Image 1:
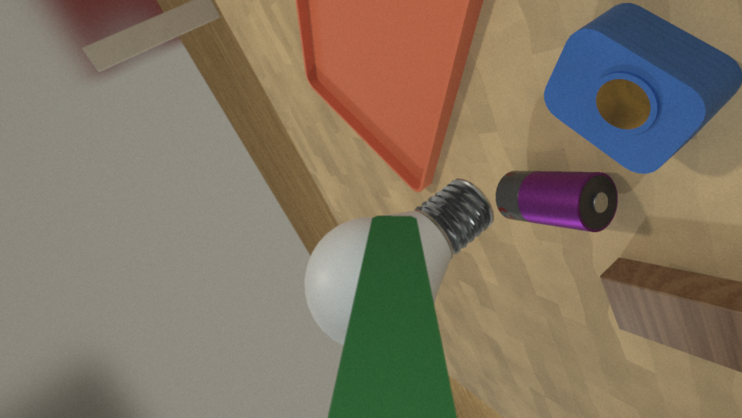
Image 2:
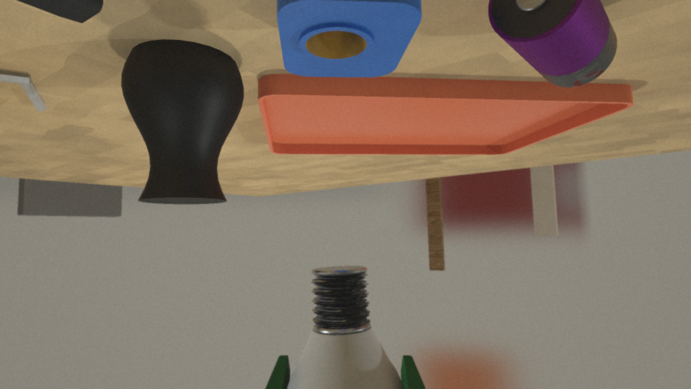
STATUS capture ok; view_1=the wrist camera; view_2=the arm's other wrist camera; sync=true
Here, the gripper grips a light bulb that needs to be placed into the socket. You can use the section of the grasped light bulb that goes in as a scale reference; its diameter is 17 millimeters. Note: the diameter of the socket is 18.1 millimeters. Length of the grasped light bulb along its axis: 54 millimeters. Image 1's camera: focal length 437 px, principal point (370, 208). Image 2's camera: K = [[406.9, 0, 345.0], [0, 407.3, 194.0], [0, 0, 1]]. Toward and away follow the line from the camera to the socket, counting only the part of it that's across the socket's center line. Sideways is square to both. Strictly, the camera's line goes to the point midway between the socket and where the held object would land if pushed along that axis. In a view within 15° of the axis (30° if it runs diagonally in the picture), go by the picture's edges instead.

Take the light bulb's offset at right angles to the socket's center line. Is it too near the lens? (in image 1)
No

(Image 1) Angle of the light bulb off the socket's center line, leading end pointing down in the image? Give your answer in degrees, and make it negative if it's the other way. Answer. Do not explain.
-1

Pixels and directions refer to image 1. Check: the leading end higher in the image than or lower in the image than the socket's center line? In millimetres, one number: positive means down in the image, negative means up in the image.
-4.6

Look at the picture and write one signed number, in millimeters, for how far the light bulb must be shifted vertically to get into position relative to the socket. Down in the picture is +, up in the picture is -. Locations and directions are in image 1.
+4.6 mm

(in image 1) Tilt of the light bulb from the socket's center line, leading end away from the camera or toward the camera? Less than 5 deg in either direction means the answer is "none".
none
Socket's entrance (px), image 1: (621, 104)
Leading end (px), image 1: (472, 202)
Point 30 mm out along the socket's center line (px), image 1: (564, 150)
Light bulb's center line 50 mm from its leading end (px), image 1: (332, 313)
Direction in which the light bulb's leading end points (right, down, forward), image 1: [0.77, -0.56, 0.30]
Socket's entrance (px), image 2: (336, 45)
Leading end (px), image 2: (339, 268)
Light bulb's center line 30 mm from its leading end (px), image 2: (344, 375)
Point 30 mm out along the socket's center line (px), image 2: (338, 145)
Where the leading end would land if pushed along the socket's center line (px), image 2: (334, 52)
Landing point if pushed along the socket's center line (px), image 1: (610, 96)

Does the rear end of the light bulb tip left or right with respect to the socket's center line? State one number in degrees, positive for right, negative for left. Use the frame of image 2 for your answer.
1

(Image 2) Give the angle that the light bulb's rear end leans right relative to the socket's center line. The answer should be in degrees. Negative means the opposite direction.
1
